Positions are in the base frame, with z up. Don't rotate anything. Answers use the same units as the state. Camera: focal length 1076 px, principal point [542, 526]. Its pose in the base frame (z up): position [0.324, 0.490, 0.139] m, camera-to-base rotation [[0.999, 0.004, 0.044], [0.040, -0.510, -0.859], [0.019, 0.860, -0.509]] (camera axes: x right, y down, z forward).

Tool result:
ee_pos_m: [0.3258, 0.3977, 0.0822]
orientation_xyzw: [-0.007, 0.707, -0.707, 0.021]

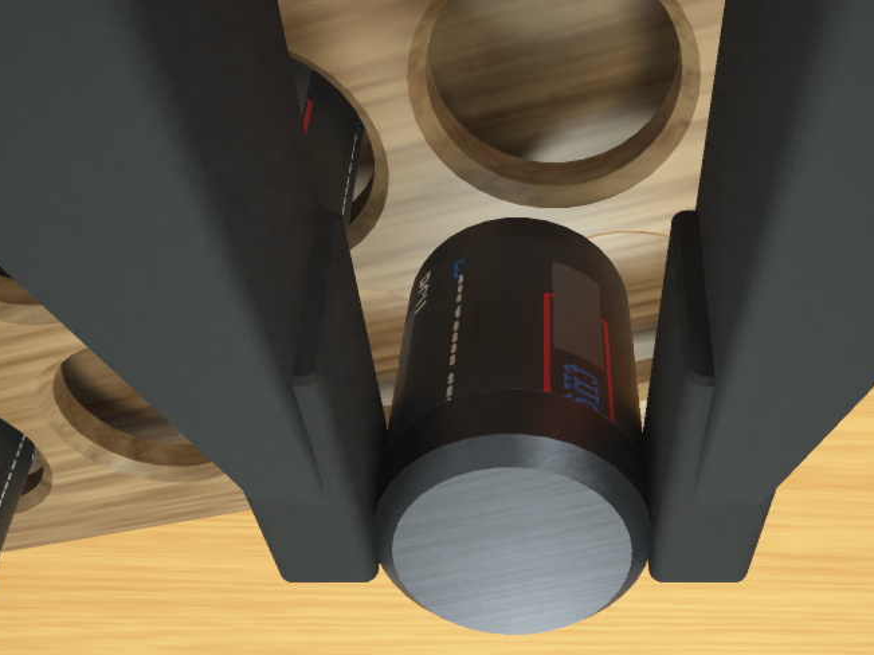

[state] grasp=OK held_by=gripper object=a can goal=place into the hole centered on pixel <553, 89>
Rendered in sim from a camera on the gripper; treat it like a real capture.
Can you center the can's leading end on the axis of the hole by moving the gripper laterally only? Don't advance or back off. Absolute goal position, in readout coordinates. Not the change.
[0.3293, 0.4133, 0.0811]
